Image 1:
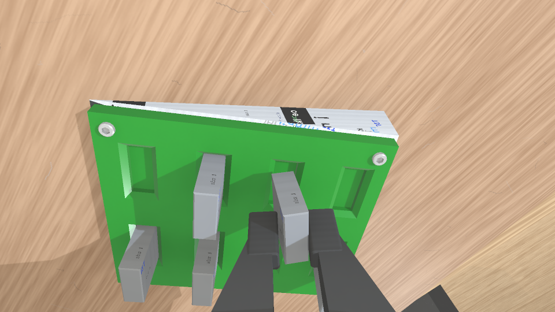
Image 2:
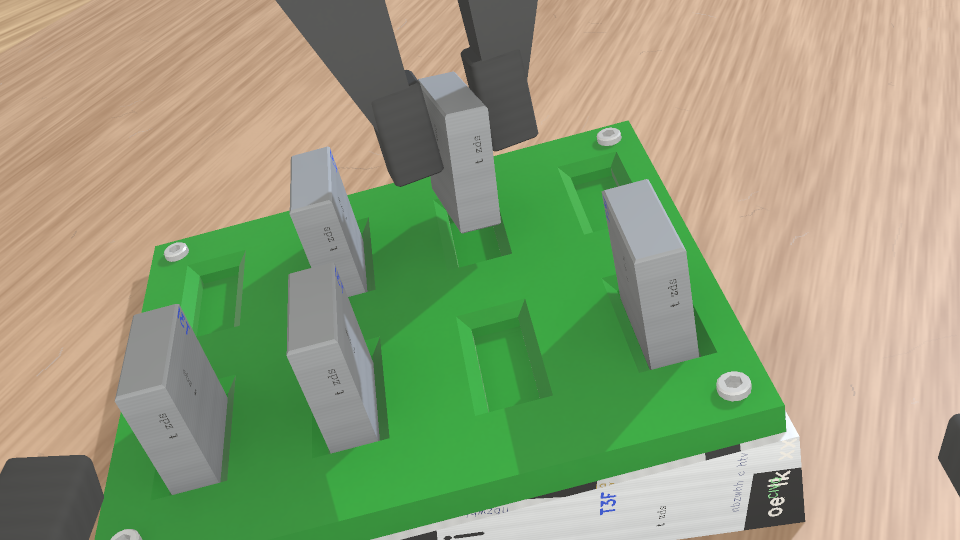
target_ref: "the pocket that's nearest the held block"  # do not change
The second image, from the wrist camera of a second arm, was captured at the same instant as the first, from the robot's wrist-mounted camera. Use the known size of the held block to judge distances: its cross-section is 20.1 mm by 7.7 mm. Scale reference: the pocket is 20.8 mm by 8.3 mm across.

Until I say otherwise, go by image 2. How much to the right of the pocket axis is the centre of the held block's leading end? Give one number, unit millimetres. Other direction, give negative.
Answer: -0.1
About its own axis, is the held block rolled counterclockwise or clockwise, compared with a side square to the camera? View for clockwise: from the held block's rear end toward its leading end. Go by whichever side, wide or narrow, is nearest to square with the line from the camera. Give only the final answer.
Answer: Counterclockwise
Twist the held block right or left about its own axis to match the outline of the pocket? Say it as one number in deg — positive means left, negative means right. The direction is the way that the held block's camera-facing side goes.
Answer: +10
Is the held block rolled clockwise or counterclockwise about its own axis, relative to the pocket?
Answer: Counterclockwise
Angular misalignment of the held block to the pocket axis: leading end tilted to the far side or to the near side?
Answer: Near side
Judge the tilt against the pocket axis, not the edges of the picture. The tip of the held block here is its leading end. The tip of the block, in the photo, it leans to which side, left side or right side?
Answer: left
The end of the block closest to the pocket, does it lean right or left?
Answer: It leans left.
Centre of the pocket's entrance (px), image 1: (282, 187)
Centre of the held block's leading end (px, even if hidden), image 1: (283, 195)
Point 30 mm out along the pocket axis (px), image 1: (287, 251)
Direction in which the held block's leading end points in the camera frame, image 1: [-0.16, -0.49, 0.86]
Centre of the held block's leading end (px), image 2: (465, 207)
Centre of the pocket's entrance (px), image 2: (470, 225)
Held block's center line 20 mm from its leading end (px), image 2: (452, 109)
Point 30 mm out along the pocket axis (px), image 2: (433, 88)
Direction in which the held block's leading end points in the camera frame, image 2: [0.11, 0.85, 0.52]
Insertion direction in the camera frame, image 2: [0.22, 0.77, 0.60]
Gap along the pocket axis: 4.4 mm
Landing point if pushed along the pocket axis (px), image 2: (470, 225)
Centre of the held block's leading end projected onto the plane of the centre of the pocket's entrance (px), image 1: (282, 187)
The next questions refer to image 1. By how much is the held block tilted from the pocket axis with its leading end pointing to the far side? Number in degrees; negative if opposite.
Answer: +4
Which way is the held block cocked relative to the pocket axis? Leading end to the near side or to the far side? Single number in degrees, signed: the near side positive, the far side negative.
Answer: -4
